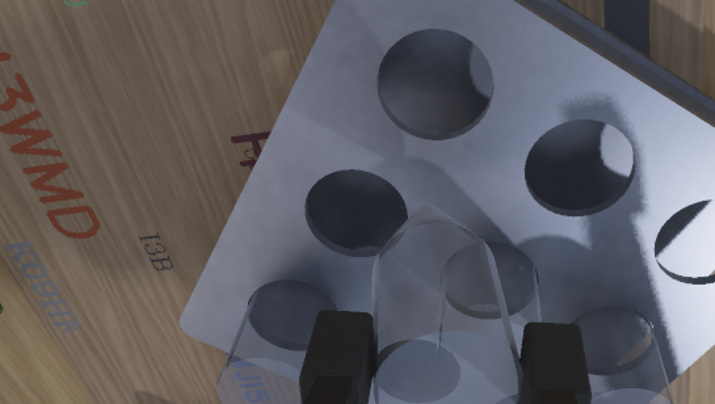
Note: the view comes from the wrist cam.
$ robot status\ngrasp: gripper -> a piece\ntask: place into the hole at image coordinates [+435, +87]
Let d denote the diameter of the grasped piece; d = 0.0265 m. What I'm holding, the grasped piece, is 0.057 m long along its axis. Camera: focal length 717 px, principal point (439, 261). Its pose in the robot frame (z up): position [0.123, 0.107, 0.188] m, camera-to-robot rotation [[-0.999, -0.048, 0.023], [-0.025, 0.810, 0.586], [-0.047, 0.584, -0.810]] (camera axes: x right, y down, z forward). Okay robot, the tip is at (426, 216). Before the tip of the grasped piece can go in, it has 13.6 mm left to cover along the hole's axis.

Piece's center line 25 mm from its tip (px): (434, 278)
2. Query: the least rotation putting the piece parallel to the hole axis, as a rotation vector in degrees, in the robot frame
[0, 7, 0]
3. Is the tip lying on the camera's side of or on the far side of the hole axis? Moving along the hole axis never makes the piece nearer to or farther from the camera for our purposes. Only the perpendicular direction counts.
Far side
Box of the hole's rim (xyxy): [377, 29, 493, 140]
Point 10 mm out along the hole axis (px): (432, 104)
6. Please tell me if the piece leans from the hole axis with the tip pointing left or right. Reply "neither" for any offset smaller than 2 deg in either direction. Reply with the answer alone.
Left
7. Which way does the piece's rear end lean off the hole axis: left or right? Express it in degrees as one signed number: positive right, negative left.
7
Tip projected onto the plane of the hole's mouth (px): (430, 187)
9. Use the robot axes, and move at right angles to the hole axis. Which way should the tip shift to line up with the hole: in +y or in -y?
-y
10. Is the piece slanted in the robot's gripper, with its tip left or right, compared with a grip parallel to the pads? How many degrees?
7 deg left
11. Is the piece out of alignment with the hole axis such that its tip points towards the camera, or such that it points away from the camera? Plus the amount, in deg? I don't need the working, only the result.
1 deg away
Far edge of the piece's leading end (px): (425, 227)
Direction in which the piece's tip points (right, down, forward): [-0.08, -0.58, 0.81]
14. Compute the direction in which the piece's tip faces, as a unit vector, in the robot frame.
[0.13, 0.01, -0.99]
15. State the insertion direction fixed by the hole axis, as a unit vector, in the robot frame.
[0.00, 0.00, -1.00]
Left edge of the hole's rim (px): (377, 79)
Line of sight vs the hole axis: 22 deg
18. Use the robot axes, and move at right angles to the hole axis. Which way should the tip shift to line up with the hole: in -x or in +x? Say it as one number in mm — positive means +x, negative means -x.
-0.7
